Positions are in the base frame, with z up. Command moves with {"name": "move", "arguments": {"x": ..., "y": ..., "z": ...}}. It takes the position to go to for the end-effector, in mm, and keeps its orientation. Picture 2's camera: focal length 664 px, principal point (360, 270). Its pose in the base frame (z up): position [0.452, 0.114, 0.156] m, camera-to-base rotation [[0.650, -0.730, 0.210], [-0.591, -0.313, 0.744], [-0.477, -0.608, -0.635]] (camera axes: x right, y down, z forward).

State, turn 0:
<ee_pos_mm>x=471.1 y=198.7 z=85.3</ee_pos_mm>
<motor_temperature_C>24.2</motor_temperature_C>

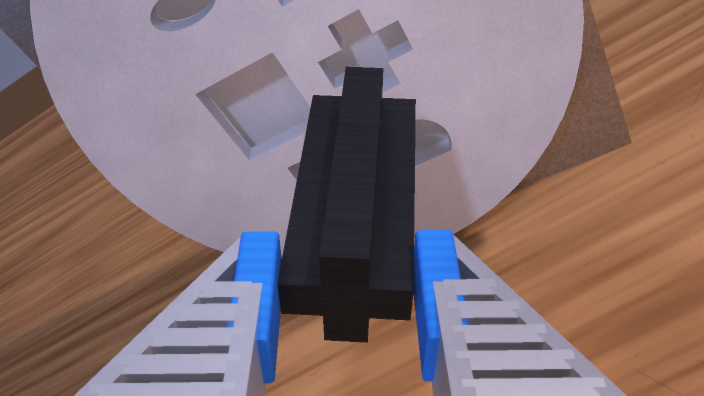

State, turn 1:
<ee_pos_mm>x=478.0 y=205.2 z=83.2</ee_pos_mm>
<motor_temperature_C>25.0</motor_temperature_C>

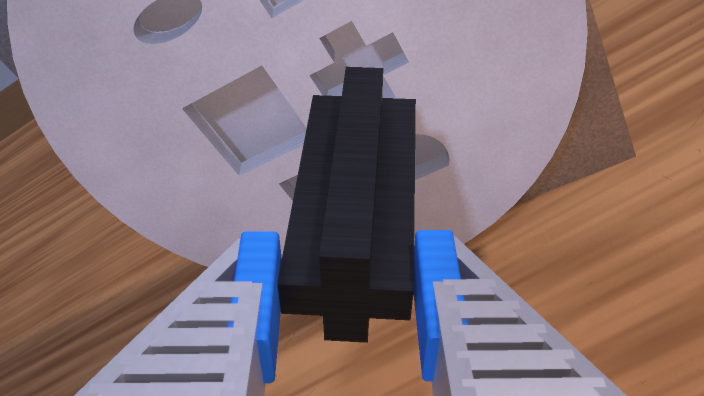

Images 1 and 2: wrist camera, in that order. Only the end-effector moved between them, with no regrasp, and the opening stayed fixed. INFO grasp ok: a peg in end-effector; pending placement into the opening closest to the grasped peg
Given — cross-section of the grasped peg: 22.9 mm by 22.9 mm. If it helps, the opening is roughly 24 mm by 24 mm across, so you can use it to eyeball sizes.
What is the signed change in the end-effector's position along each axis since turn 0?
x=6.9 y=6.5 z=-2.1
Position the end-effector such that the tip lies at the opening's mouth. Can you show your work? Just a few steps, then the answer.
Now at x=478.0 y=205.2 z=83.2
Move by x=14.5 y=19.6 z=-2.0
x: 478.0 + 14.5 = 492.5
y: 205.2 + 19.6 = 224.8
z: 83.2 - 2.0 = 81.2
So: {"name": "move", "arguments": {"x": 492.5, "y": 224.8, "z": 81.2}}
